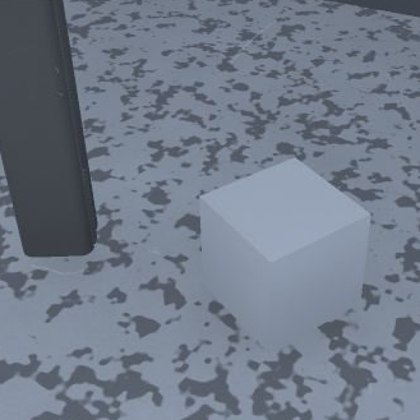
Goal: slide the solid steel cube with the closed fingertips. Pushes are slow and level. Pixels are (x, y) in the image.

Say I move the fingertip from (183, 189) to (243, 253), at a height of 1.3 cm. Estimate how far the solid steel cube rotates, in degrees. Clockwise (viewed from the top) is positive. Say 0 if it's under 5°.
-25
